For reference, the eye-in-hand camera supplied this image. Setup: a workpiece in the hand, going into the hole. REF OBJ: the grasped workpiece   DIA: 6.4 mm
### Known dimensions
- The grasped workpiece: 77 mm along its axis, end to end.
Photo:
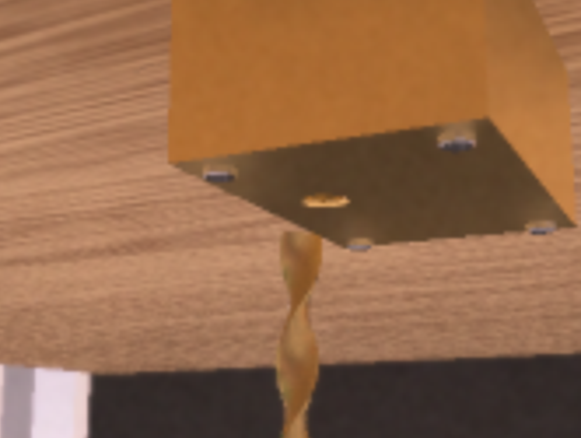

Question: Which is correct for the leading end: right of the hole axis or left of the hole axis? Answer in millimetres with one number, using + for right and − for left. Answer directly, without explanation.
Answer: -3.5

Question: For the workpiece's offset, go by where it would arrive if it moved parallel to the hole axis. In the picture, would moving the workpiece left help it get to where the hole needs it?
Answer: No

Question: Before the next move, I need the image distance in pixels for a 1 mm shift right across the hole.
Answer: 6.0

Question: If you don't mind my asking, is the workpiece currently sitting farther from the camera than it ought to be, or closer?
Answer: closer

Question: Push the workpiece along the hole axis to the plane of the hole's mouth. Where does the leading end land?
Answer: [301, 175]

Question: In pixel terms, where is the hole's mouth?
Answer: [323, 201]

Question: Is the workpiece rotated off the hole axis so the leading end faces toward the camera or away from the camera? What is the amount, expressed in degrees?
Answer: Toward, 4°

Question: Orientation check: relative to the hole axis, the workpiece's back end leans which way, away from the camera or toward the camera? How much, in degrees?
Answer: Away, 4°

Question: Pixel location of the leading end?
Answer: [301, 233]

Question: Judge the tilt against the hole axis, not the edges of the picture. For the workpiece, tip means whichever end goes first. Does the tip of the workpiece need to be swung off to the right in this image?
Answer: No.

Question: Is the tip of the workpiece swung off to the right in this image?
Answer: Yes.

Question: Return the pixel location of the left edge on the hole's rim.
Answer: [303, 201]

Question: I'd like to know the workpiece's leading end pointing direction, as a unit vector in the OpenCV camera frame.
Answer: [0.04, -0.99, 0.12]

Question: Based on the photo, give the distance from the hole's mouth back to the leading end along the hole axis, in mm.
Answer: 8.8 mm

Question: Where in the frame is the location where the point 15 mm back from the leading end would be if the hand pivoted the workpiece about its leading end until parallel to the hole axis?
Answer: [302, 334]
